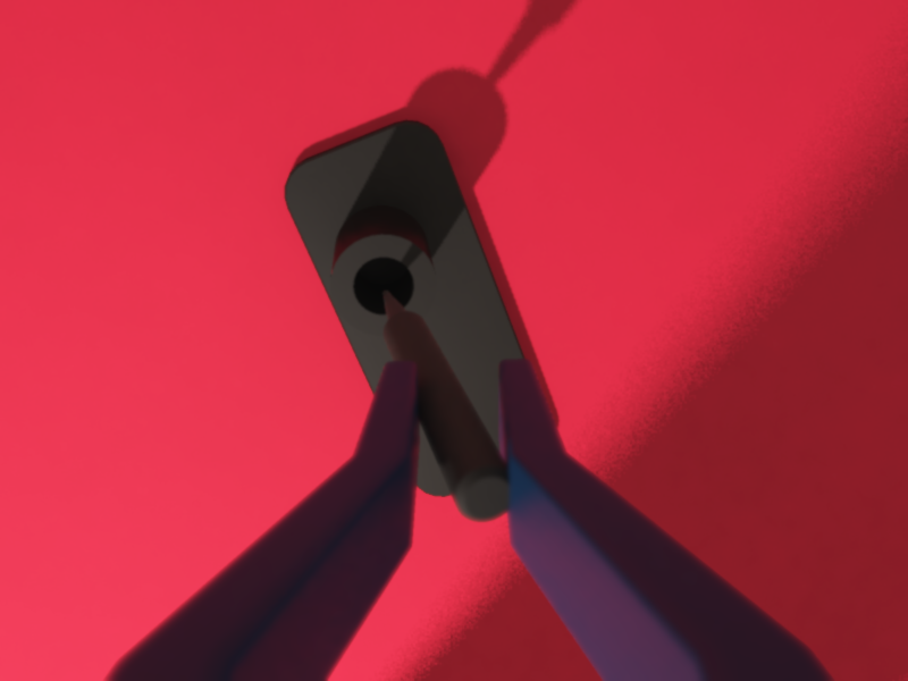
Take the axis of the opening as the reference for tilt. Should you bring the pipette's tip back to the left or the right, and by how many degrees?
The right, 8°
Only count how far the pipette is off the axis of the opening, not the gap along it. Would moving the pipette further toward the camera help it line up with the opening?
Yes
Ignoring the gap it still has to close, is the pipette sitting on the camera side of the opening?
No
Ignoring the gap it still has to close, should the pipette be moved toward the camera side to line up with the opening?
Yes
